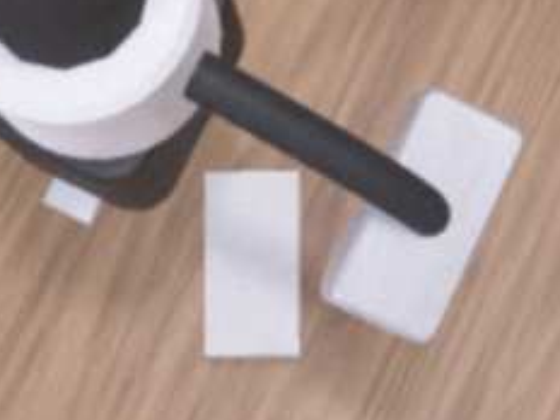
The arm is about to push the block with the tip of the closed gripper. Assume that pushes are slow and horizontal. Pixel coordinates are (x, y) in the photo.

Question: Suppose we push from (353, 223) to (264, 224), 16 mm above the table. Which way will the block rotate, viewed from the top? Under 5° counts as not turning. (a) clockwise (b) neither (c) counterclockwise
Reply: c

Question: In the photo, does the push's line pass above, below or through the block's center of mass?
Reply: Above it

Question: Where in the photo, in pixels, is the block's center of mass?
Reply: (253, 266)
